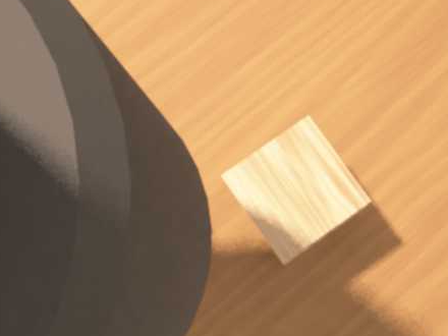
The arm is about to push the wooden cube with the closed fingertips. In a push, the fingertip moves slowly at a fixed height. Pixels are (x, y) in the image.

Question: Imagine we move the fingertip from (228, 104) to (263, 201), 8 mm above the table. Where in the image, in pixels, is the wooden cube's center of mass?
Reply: (295, 196)

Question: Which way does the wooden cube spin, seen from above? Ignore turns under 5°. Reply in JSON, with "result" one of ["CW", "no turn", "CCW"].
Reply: {"result": "CCW"}
